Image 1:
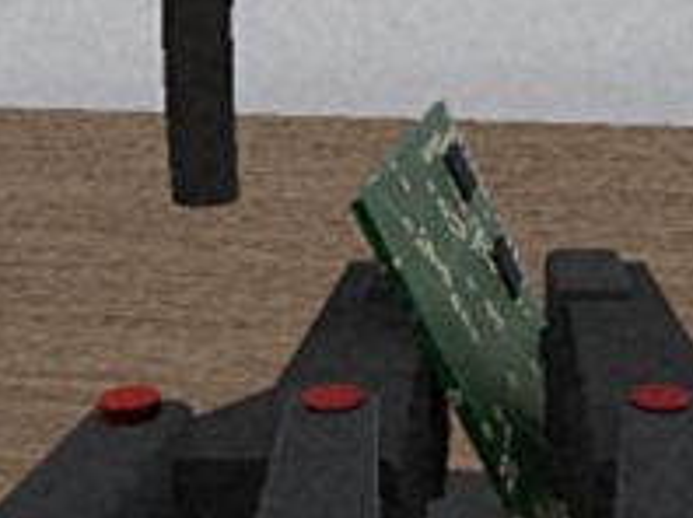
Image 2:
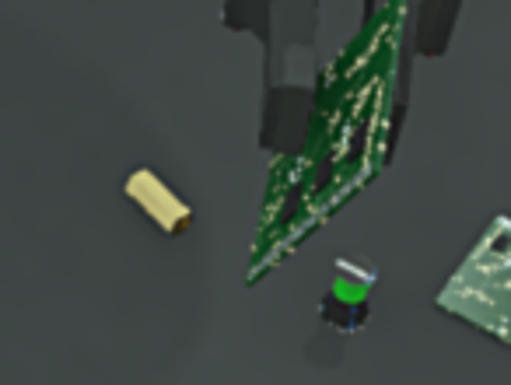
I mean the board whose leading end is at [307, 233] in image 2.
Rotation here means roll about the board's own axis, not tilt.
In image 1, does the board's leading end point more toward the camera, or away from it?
Away
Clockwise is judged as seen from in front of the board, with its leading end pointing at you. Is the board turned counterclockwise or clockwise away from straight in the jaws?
Clockwise
